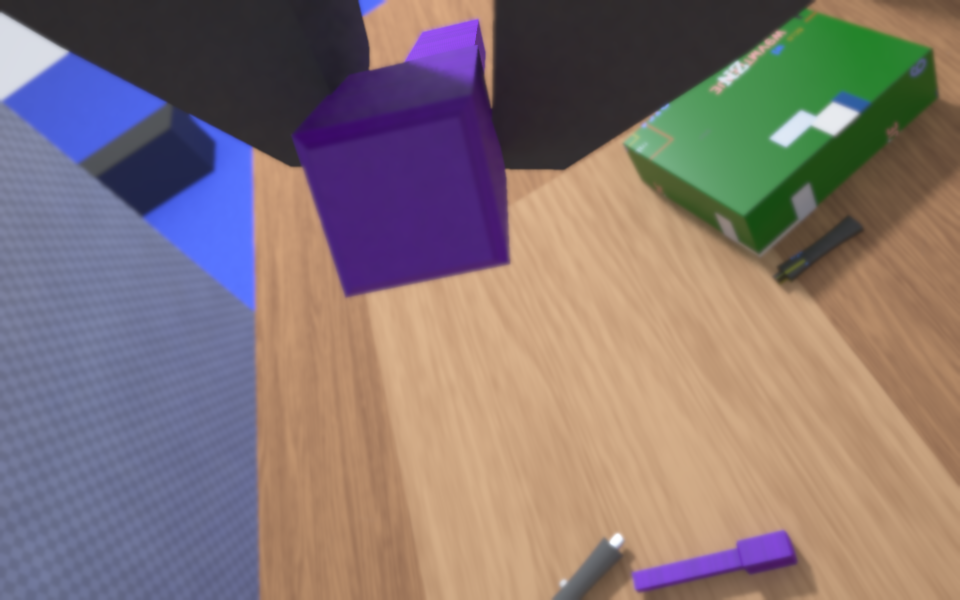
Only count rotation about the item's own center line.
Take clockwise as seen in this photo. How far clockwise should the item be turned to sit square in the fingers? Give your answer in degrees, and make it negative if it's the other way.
13

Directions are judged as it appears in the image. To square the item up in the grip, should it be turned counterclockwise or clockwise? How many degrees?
Clockwise, 13°

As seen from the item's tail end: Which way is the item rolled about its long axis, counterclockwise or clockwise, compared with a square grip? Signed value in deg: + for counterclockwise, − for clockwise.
13

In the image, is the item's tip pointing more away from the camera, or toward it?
Away
